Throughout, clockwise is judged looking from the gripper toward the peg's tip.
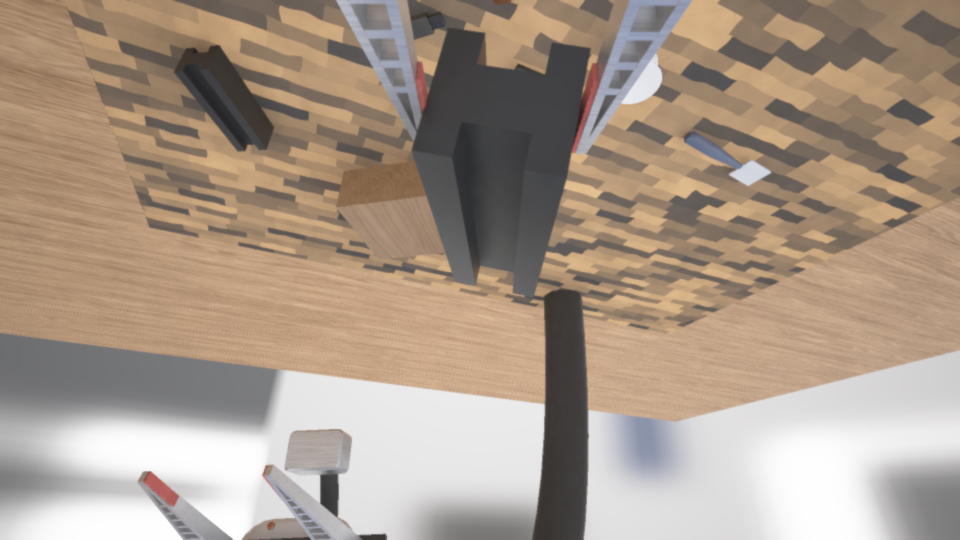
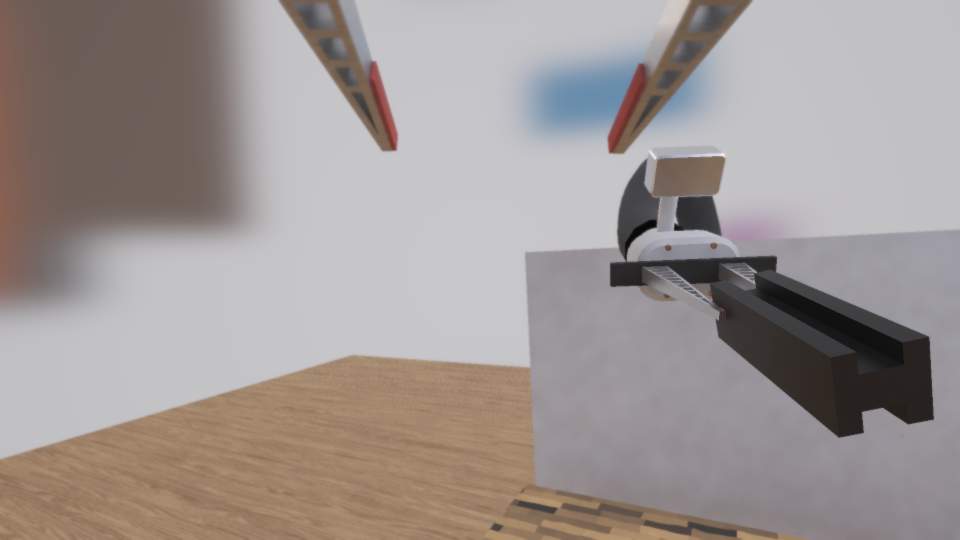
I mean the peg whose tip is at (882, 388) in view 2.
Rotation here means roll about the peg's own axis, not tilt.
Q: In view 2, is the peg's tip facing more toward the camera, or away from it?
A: toward

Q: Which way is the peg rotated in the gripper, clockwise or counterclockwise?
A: clockwise
